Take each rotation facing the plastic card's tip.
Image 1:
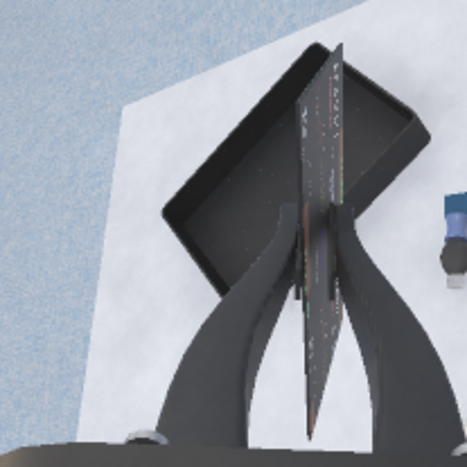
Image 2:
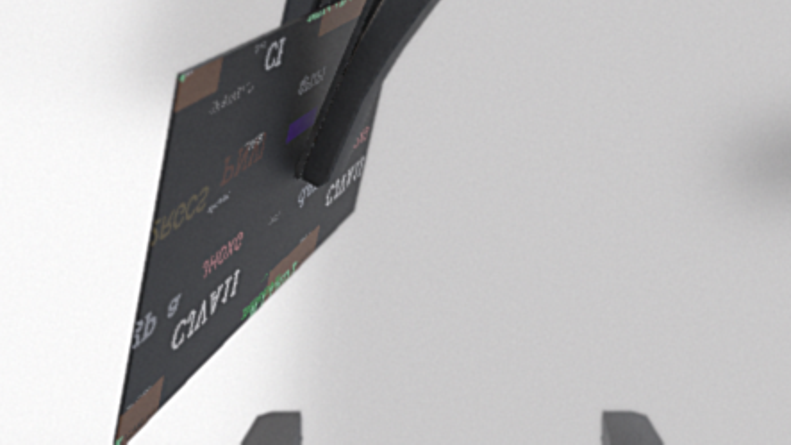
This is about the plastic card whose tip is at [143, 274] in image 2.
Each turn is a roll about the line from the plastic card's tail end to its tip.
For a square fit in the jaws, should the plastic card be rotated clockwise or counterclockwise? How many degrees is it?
Clockwise, 10 degrees
